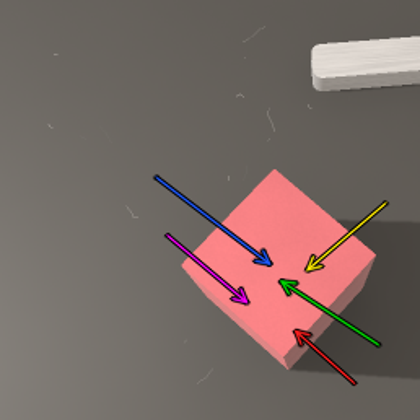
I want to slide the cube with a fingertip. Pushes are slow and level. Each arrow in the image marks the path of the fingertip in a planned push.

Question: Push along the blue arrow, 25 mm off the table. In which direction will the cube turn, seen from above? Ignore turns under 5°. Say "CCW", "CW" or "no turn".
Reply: no turn
